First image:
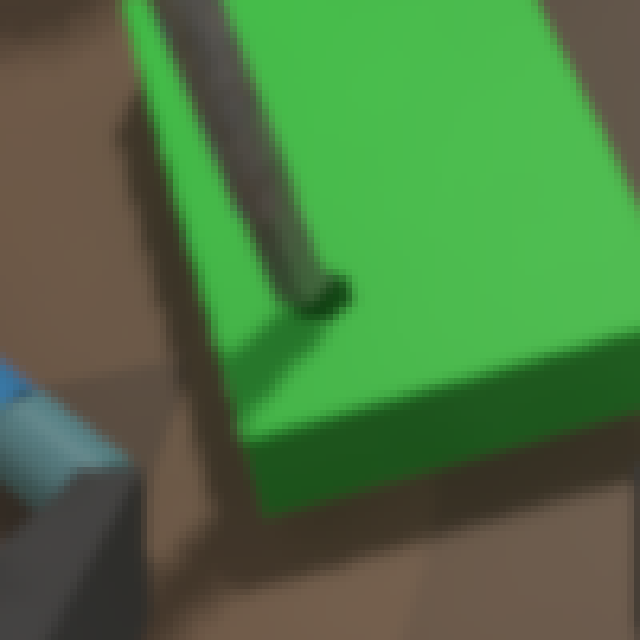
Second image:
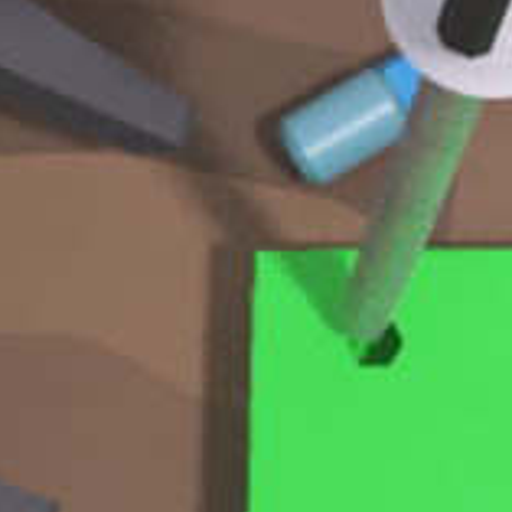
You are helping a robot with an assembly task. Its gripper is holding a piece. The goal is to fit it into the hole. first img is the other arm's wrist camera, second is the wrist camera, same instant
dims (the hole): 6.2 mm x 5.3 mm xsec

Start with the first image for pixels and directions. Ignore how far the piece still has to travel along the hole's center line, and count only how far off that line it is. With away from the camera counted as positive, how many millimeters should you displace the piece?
1.1 mm
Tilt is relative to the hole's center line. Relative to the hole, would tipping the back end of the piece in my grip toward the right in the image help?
Yes
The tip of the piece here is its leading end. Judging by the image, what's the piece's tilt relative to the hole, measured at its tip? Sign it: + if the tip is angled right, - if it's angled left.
9°
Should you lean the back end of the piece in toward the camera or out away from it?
toward
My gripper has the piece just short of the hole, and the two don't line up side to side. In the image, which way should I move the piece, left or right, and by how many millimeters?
Right, 1.6 mm
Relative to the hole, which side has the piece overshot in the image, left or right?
Left
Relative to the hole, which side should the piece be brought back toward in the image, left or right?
Right
